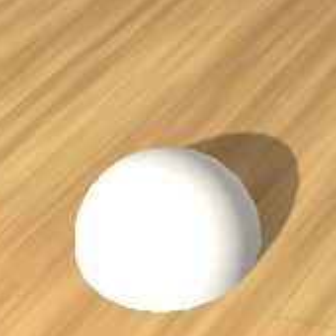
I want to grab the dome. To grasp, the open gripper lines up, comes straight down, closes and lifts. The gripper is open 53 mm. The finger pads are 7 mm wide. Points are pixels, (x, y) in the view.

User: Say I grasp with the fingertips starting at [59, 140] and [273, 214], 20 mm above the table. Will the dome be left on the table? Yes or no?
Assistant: Yes
